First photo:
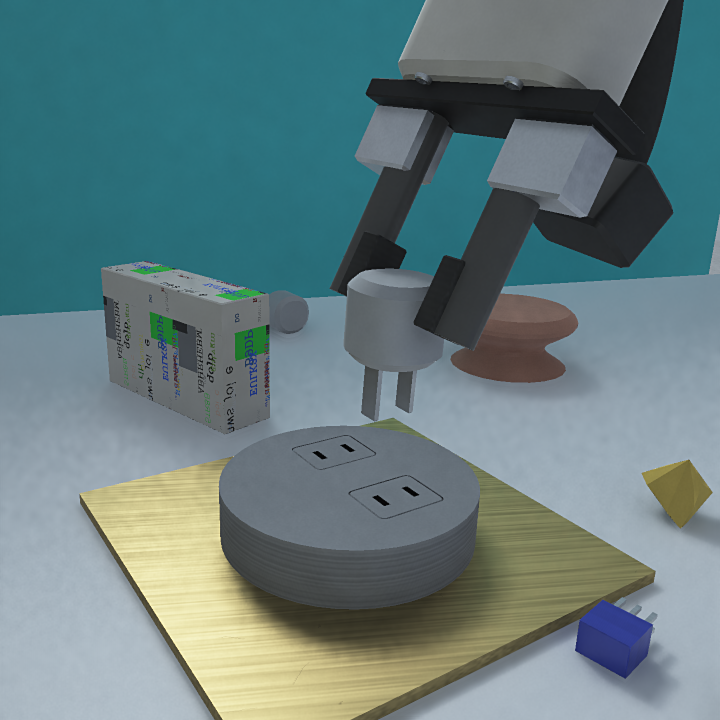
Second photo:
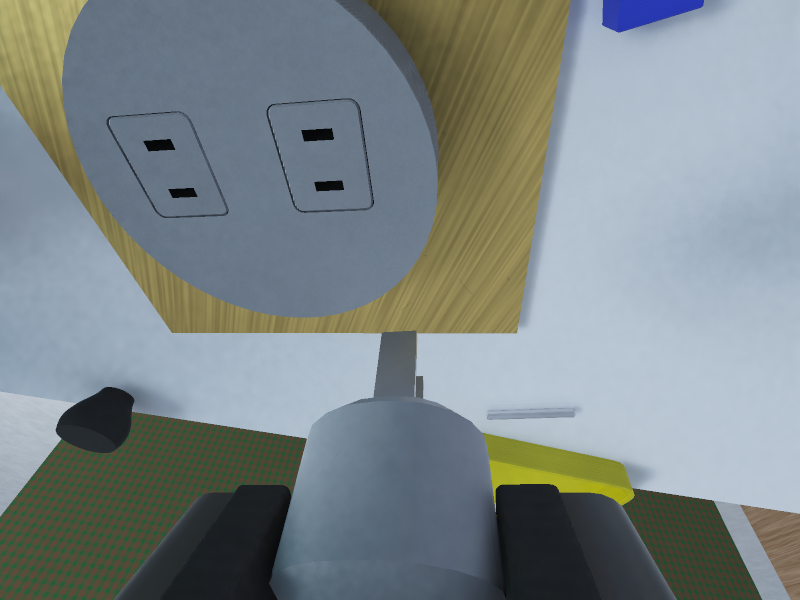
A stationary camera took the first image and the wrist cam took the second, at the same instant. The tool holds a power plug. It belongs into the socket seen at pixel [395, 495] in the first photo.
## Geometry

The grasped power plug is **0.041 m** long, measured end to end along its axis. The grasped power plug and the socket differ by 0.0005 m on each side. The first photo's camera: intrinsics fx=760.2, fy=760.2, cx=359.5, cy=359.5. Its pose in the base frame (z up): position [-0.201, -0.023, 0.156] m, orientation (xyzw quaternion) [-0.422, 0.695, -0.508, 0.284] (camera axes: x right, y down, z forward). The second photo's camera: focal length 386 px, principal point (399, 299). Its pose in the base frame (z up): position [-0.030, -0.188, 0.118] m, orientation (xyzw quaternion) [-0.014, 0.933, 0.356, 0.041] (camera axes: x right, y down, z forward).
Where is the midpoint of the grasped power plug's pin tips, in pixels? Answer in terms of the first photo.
(386, 413)

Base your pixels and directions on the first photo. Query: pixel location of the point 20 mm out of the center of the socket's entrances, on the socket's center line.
(398, 443)

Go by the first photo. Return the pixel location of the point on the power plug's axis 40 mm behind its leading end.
(399, 279)

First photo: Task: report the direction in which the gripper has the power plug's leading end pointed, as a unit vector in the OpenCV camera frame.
[-0.08, 0.94, 0.33]

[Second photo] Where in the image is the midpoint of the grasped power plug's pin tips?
(404, 356)

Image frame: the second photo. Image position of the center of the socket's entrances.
(323, 161)

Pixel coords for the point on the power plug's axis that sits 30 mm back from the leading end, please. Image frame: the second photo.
(393, 527)

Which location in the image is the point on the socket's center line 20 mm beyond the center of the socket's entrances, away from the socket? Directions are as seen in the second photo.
(301, 200)

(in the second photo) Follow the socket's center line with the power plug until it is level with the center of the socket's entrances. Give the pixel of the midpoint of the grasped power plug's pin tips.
(416, 234)

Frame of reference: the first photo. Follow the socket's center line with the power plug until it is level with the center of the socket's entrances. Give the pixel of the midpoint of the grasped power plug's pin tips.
(380, 542)

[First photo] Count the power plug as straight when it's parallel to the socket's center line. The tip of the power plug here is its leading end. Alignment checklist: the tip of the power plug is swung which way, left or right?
left

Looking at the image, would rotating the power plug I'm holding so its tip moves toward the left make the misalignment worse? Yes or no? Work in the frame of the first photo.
Yes

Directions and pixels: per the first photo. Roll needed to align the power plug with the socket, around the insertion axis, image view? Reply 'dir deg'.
cw 3

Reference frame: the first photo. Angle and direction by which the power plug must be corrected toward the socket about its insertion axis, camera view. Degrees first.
3° clockwise

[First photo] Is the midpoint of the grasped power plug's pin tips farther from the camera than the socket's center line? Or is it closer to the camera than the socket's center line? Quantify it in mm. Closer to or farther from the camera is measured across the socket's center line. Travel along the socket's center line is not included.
Closer, 30.1 mm

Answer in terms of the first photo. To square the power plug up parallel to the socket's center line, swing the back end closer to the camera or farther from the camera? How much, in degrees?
0°

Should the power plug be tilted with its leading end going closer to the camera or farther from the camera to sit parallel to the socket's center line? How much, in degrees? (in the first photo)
0°
